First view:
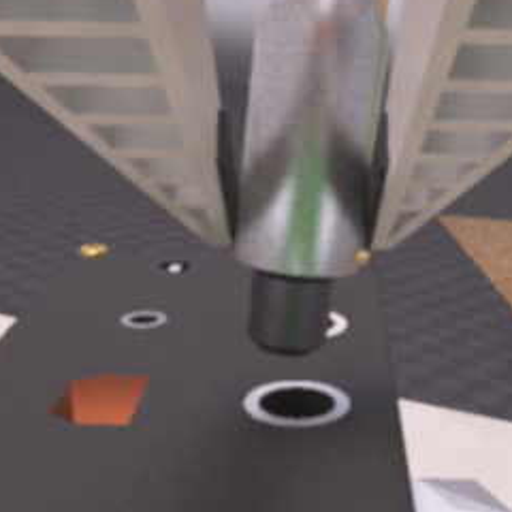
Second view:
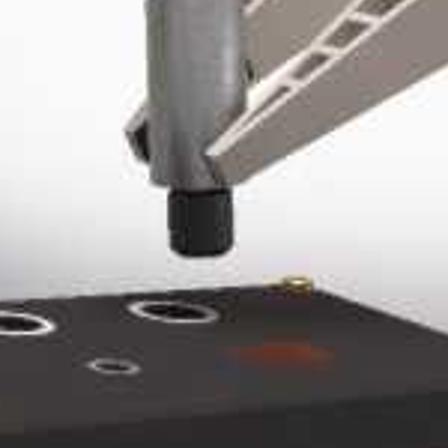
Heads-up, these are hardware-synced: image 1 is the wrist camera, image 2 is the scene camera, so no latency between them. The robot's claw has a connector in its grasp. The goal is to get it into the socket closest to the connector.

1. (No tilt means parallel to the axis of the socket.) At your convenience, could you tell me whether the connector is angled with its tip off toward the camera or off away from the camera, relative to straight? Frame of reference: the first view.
Toward
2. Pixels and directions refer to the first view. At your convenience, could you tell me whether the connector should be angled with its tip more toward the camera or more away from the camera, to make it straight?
Away
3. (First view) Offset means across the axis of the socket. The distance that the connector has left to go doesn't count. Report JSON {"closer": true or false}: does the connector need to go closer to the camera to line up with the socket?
{"closer": false}
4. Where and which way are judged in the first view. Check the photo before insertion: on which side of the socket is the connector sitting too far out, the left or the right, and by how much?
The left, 1.9 mm
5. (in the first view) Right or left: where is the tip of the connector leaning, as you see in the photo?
left
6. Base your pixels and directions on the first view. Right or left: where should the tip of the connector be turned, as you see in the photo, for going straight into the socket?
right
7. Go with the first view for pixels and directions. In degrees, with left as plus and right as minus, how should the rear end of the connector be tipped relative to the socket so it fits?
+6°
